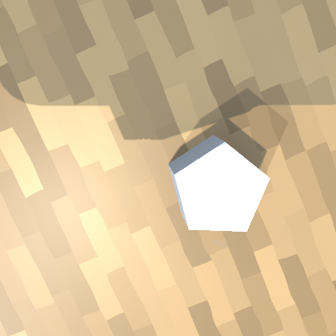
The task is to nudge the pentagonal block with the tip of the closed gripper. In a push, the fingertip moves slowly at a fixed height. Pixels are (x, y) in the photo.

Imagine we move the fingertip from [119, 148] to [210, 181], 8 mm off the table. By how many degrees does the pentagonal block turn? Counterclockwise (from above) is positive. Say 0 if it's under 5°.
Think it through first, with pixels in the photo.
In the photo, it goes mostly right.
The center of mass is at [214, 185].
The push's line passes through the center of mass.
Pushing right, through the center of mass, slides it with almost no turn.
Answer: 0
